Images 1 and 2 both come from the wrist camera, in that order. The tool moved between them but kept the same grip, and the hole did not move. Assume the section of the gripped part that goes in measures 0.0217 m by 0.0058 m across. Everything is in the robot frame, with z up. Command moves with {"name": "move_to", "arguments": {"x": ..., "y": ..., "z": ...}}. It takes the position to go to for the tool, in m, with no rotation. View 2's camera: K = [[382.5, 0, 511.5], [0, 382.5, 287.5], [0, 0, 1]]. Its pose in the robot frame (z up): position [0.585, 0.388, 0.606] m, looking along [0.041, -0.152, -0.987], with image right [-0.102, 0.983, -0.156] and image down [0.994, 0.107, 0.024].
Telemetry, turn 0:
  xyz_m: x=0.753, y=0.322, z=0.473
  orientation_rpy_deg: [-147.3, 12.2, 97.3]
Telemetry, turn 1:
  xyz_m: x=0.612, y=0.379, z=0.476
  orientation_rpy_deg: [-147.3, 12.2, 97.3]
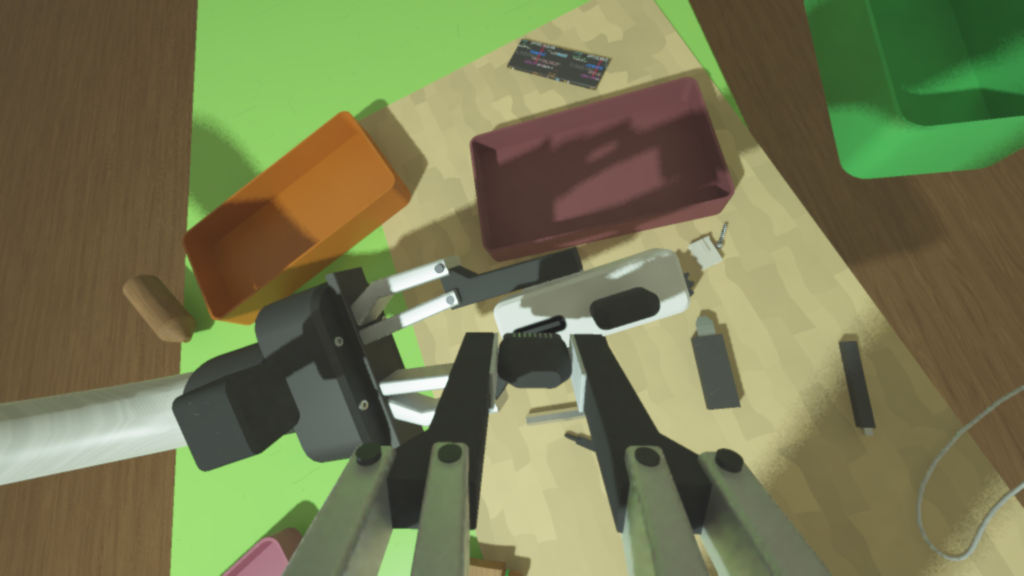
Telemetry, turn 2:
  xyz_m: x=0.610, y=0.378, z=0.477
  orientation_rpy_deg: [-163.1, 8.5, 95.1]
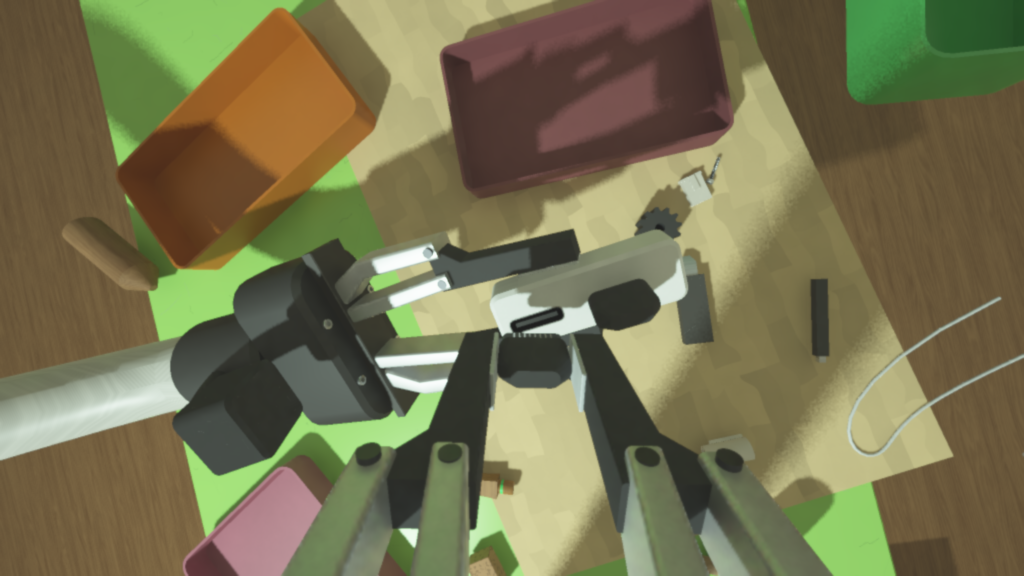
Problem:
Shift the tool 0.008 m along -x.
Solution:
{"name": "move_to", "arguments": {"x": 0.602, "y": 0.378, "z": 0.477}}
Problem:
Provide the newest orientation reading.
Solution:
[-163.1, 8.5, 95.1]
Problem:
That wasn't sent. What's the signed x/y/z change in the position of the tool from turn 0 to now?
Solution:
x=-0.143, y=0.056, z=0.004
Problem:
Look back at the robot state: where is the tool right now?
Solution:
x=0.610, y=0.378, z=0.477
